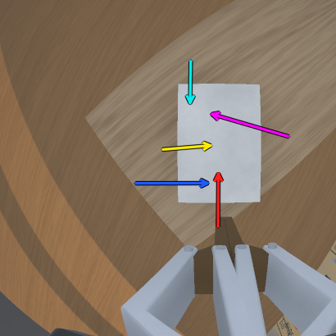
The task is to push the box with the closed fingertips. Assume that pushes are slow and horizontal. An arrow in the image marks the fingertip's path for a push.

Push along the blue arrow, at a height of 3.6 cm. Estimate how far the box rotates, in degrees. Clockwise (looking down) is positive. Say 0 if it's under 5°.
-21
